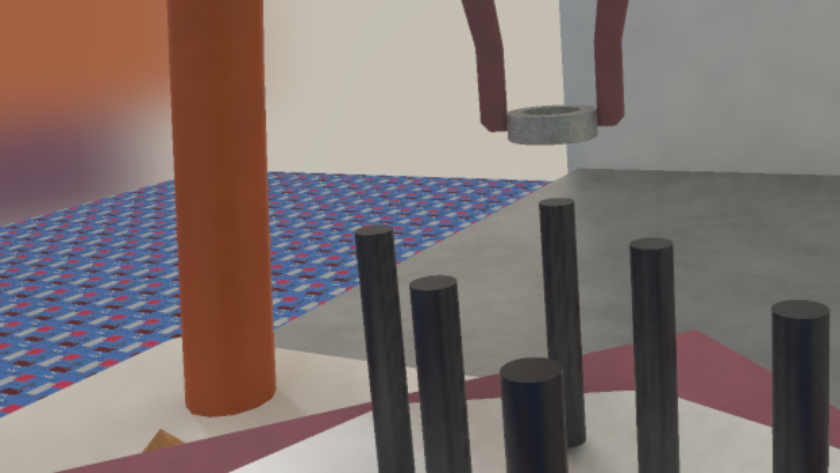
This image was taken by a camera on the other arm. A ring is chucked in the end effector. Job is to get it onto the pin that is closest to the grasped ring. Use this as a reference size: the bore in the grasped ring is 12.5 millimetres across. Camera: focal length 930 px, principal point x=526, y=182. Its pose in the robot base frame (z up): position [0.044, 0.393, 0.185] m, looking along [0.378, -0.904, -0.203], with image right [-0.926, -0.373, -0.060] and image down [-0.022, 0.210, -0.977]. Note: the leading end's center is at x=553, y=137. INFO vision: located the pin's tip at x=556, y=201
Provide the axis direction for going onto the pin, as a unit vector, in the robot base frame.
[0.00, 0.00, -1.00]
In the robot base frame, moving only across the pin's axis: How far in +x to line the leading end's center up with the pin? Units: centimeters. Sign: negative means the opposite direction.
0.00
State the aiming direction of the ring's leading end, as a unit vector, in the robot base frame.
[0.00, 0.00, -1.00]
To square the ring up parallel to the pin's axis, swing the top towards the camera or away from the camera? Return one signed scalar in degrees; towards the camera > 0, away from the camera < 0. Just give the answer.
0
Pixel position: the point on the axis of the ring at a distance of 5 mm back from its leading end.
x=551, y=114
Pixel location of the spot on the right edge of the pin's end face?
x=574, y=200
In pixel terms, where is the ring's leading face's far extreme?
x=552, y=131
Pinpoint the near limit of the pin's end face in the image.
x=556, y=205
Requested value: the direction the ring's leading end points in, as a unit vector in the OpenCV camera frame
[0.06, 0.98, 0.20]
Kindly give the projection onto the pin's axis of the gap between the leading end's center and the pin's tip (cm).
1.40 cm
